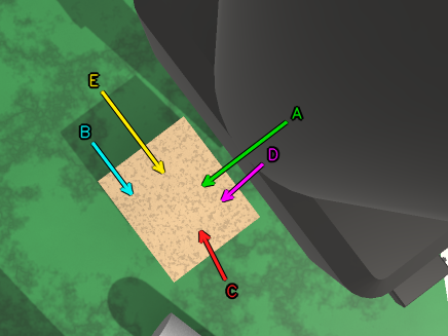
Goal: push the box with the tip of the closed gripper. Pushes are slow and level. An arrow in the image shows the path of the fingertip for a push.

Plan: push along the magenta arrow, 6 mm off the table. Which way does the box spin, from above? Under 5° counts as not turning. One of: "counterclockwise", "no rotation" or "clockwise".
clockwise
